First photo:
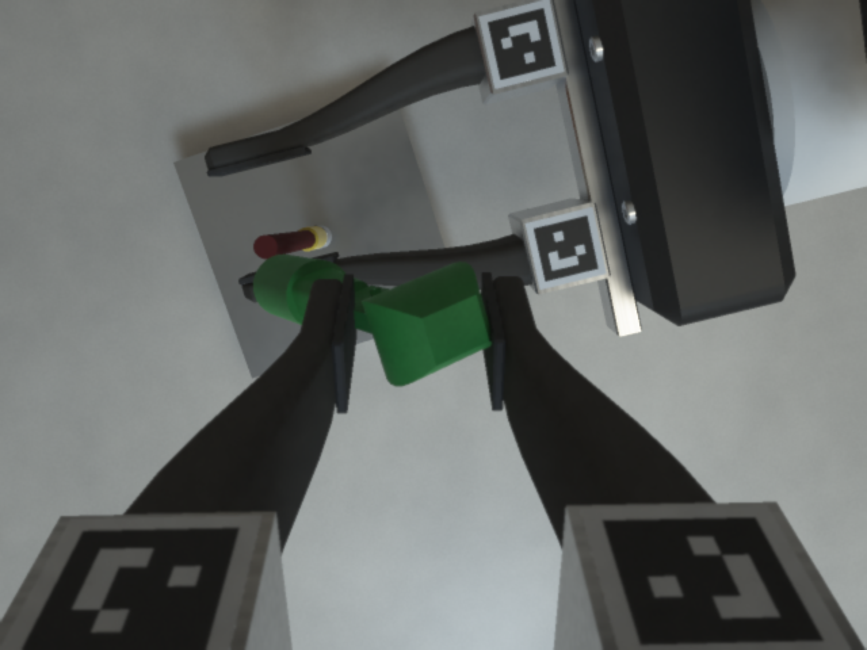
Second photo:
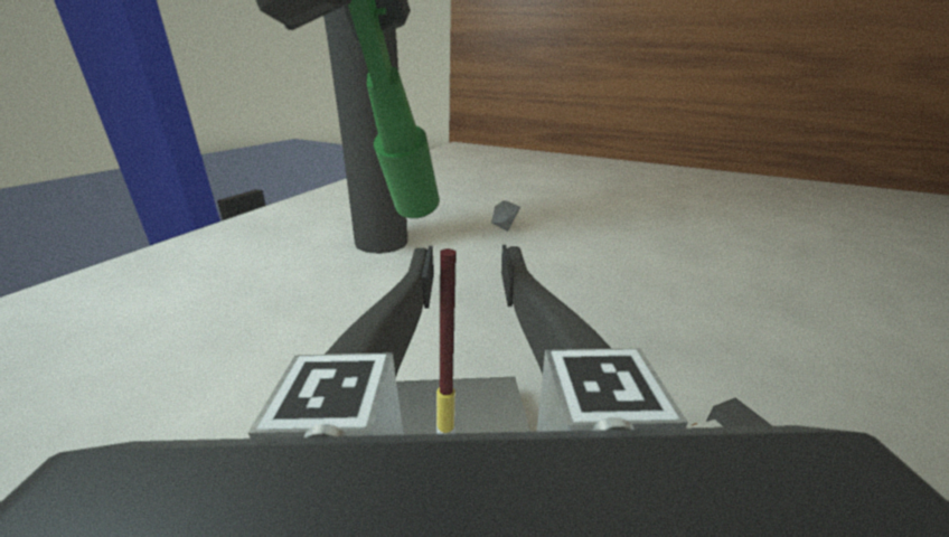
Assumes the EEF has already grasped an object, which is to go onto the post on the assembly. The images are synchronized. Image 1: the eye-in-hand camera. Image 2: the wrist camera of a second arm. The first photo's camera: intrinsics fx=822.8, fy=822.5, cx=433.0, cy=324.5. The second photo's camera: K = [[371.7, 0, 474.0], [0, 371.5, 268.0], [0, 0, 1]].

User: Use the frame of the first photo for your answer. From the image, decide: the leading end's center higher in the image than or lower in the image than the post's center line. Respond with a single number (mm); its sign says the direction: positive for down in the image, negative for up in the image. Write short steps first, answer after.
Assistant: Leading end at (283, 285), post at (265, 247)
Gap along the axis ≈ 17.7 mm
Pushed straight on, it lands at (297, 278)
Its miss has a component of 31.6 px down in the image
Scale that way ≈ 4.4 px/mm
Offset = 31.6 / 4.4 = 7.2 mm
Answer: 7.2

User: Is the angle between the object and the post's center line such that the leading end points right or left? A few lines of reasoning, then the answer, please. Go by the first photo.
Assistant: Leading end at (283, 285)
50 mm back along its center line: (387, 312)
If it were straight, that would be at (221, 314)
The difference has a component of 159.6 px right
At about 6.67 px/mm, that's 159.6 / 6.67 = 23.9 mm
Its tail end leans asin(23.9 / 50) = 29° that way, so its leading end points left
Answer: left

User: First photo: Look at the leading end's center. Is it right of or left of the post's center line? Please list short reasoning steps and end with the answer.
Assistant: Leading end at (283, 285), post at (265, 247)
Gap along the axis ≈ 17.7 mm
Pushed straight on, it lands at (297, 278)
Its miss has a component of 31.1 px right
Scale that way ≈ 4.4 px/mm
Offset = 31.1 / 4.4 = 7.1 mm
Answer: right

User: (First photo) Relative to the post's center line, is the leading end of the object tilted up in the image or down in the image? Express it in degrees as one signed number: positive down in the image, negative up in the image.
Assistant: -1
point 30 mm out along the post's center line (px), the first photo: (233, 253)
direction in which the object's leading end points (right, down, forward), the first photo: [-0.48, -0.12, 0.87]
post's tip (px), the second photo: (448, 251)
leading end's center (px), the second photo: (417, 202)
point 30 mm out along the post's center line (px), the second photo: (449, 156)
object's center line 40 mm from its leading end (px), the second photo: (377, 59)
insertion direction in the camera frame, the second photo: [-0.04, 0.89, 0.46]
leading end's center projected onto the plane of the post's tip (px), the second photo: (419, 258)

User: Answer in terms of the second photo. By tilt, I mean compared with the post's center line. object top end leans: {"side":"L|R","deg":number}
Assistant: {"side":"L","deg":9}

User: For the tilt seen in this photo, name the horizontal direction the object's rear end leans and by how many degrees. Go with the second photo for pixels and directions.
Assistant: Left, 9°

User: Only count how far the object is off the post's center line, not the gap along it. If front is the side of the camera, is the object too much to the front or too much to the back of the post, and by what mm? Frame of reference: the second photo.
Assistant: Too much to the front, 4.5 mm.

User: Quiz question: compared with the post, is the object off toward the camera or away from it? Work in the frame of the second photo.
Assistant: Toward it
